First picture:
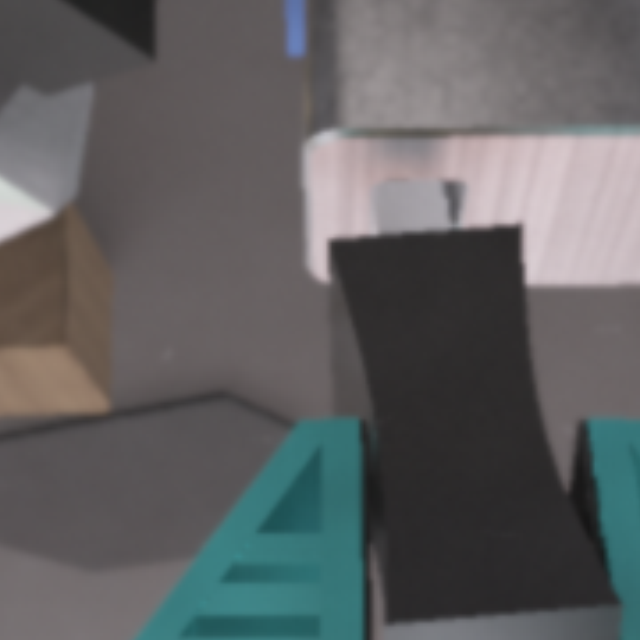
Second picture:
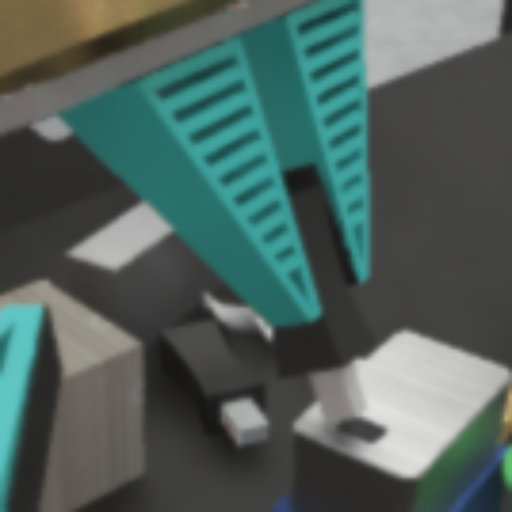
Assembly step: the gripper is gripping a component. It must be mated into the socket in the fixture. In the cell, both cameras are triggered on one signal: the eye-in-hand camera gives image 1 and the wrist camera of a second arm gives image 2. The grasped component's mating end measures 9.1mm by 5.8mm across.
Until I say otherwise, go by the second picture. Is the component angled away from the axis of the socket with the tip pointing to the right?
yes

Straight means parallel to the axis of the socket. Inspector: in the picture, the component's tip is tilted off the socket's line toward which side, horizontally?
Right

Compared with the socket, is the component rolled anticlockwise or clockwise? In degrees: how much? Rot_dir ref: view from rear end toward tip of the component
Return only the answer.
0°

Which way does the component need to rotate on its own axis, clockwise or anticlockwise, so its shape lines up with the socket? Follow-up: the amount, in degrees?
0°

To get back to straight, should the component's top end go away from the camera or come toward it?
Toward

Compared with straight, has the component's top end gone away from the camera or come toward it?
Away

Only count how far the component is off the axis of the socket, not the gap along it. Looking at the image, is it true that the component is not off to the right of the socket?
Yes

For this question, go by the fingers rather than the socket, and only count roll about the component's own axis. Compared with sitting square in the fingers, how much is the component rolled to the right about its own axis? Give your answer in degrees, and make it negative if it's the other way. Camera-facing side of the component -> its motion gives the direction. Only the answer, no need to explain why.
+2

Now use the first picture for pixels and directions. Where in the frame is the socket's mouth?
(419,206)

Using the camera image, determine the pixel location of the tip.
(405,225)

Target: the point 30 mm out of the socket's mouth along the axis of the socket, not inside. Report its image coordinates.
(425,560)

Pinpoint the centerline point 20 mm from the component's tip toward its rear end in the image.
(436,390)

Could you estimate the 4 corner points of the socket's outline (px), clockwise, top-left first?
(377,181), (466,180), (458,230), (375,231)

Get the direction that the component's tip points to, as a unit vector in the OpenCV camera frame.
[-0.09, -0.73, 0.68]

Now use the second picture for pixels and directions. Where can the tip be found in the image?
(346,415)

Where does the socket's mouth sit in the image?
(361,428)

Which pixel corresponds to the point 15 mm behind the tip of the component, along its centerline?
(325,353)

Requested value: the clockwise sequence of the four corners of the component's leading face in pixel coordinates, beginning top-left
(325,422), (338,412), (368,408), (356,417)

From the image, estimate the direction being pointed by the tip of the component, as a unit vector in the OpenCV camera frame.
[0.33, 0.92, 0.22]

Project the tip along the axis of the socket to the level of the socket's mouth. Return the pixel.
(345,425)

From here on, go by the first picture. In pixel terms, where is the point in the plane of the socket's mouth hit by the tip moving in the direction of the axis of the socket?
(404,190)
